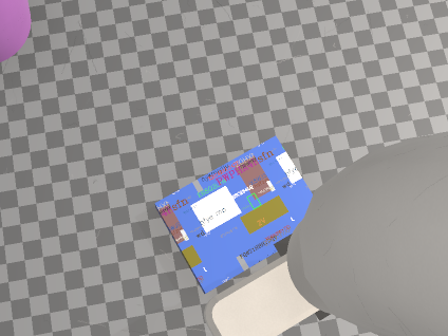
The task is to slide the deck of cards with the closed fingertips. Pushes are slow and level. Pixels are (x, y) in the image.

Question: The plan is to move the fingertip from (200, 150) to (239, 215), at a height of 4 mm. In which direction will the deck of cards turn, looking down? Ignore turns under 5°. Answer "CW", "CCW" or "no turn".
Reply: no turn
